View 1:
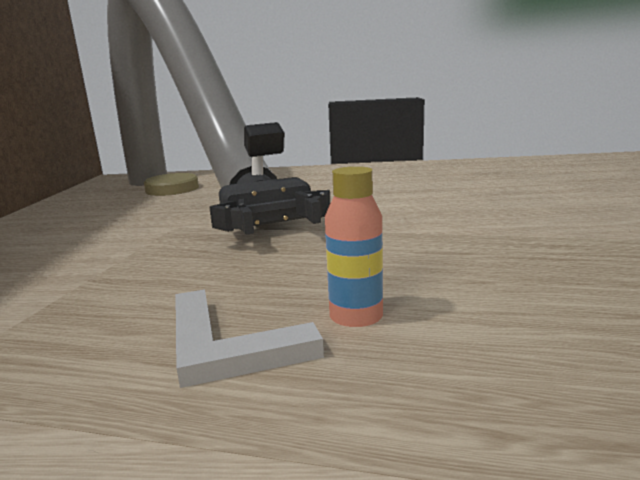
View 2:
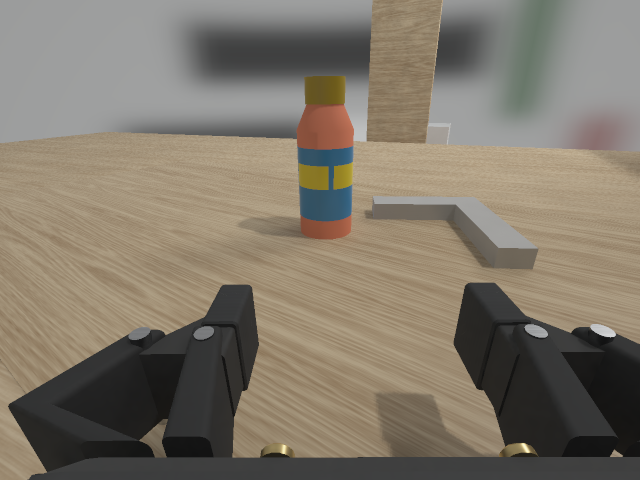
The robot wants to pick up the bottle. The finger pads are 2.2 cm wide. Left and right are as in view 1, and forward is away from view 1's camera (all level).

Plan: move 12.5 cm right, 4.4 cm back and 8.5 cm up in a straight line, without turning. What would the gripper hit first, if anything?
Nothing
